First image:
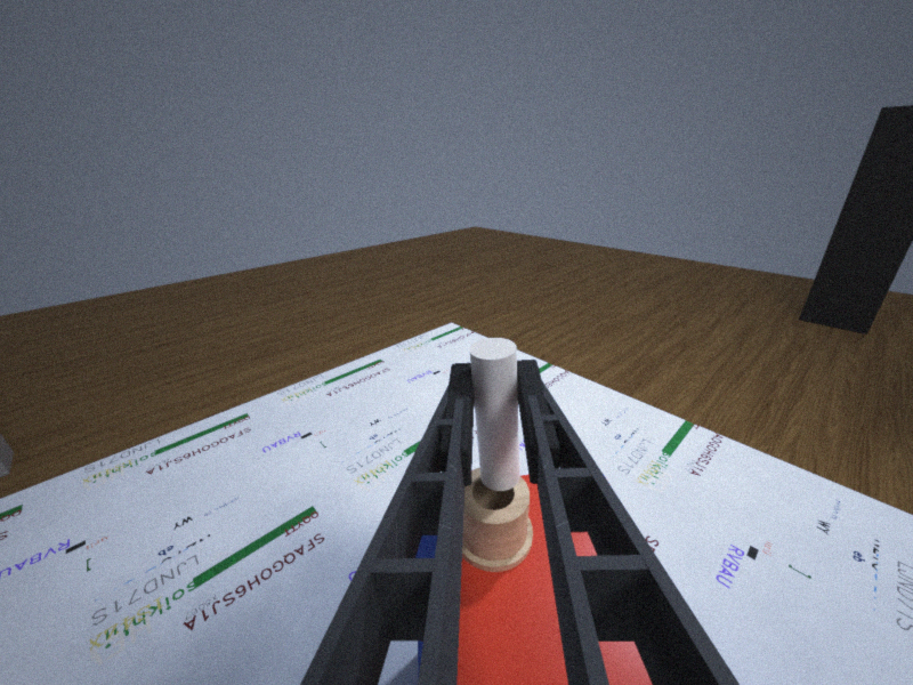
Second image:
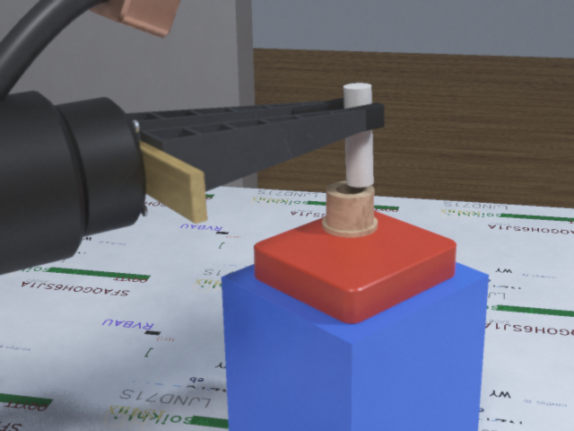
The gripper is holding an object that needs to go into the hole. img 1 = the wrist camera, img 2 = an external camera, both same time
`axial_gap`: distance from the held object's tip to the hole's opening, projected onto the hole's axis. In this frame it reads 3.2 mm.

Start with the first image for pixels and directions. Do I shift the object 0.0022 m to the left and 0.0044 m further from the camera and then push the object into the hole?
No. That move goes the wrong way. Swing the object's top 4° to the right, pivoting on its leading end. Shift the object 0.0022 m to the left and 0.0044 m nearer to the camera. Then slide it straight in.
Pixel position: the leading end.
(500, 475)
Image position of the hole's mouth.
(493, 492)
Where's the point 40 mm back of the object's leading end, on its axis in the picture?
(494, 375)
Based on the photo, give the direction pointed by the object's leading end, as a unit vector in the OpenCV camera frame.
[0.08, 0.90, 0.43]
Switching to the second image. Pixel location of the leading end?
(360, 182)
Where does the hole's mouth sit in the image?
(350, 189)
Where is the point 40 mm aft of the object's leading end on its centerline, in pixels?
(357, 104)
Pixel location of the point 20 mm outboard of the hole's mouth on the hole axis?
(350, 151)
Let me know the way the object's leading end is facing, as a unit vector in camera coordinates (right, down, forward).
[0.05, 0.94, 0.34]
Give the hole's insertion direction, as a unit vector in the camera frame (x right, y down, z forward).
[0.02, 0.92, 0.39]
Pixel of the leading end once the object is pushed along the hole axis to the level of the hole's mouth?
(359, 189)
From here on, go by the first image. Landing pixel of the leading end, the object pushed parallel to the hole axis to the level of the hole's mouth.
(499, 482)
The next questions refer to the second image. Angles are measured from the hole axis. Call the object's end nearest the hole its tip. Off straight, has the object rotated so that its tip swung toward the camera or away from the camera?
Toward the camera
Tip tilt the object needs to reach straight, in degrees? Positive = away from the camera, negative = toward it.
+3°
